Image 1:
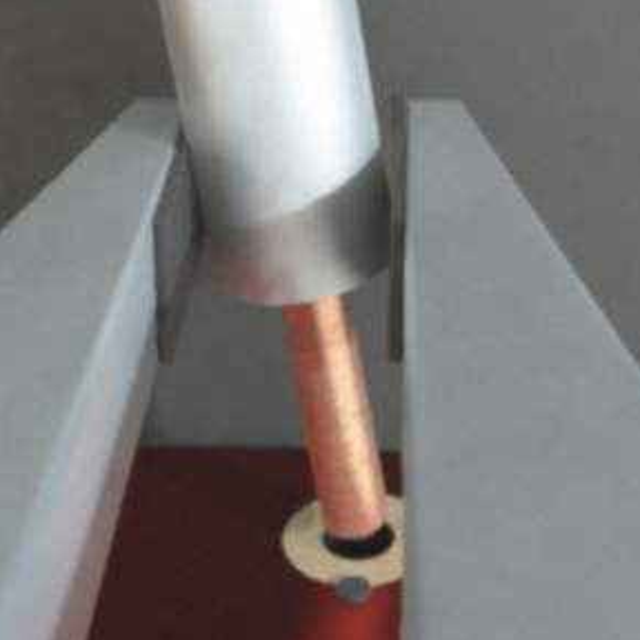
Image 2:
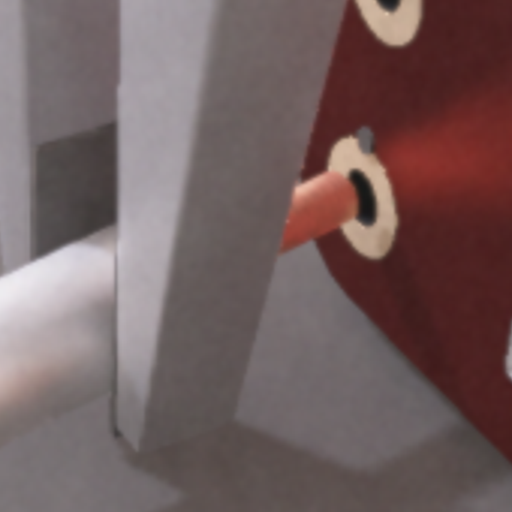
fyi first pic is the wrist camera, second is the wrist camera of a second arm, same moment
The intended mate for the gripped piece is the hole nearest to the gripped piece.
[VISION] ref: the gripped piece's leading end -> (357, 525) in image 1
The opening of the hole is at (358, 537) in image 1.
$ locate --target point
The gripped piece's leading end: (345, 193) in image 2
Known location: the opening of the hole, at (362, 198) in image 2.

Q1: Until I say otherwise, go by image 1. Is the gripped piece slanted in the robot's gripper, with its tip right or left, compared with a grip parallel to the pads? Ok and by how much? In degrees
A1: Right, 9 degrees

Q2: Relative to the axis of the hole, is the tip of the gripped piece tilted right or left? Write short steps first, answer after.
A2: Tip at (357, 525)
30 mm back along its center line: (270, 66)
If it were straight, that would be at (357, 63)
The difference has a component of 87.2 px left
At about 18.01 px/mm, that's 87.2 / 18.01 = 4.8 mm
Its rear end leans asin(4.8 / 30) = 9° that way, so its tip points right
Final answer: Right

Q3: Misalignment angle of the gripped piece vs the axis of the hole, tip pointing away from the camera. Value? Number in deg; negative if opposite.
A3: -1

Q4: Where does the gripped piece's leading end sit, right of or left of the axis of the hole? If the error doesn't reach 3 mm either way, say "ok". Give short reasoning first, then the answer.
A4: Tip at (357, 525), hole at (358, 537)
Gap along the axis ≈ 1.6 mm
Pushed straight in, it lands at (357, 547)
Its miss has a component of 1.1 px left
Scale that way ≈ 16.35 px/mm
Offset = 1.1 / 16.35 = 0.1 mm
Final answer: ok

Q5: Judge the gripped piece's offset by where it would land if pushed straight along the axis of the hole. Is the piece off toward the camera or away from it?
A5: toward

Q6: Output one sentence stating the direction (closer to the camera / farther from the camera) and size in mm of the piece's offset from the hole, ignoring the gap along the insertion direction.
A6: The piece is 1.0 mm closer to the camera.
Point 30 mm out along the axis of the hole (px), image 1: (358, 83)
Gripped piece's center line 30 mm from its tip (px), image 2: (32, 347)
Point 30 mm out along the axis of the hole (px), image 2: (14, 310)
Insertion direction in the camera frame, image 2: [0.86, -0.36, 0.35]
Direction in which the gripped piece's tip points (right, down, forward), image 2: [0.77, -0.47, 0.43]
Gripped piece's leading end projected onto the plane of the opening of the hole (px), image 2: (363, 187)

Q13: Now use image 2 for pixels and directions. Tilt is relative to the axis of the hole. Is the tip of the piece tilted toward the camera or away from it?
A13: away

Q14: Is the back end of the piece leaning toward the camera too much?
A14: Yes

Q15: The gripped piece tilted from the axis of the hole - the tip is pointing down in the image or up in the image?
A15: Up
